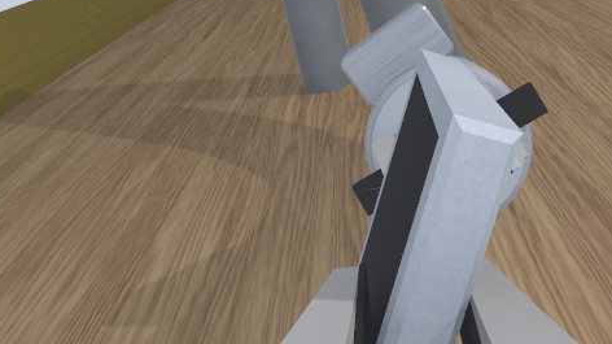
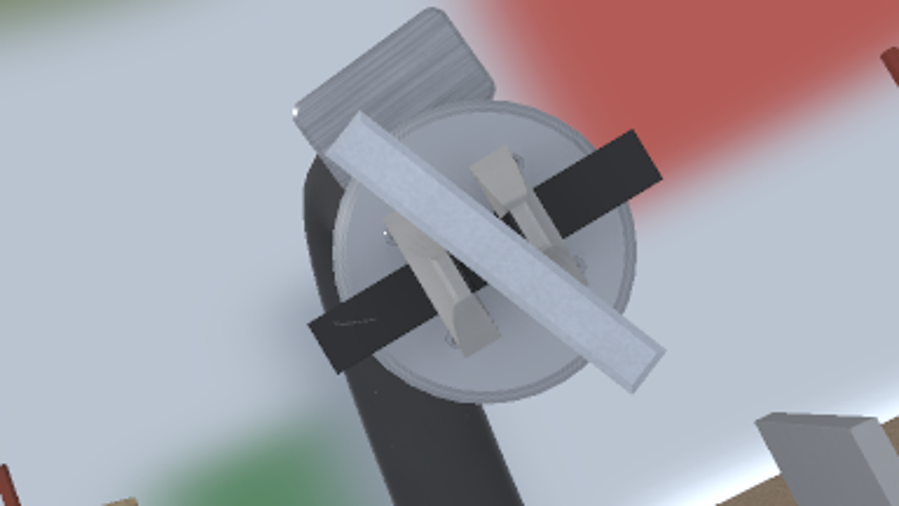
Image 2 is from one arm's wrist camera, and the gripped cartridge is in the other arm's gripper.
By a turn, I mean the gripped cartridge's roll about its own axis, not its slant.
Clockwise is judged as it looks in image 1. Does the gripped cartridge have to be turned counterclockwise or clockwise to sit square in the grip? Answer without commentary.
Counterclockwise
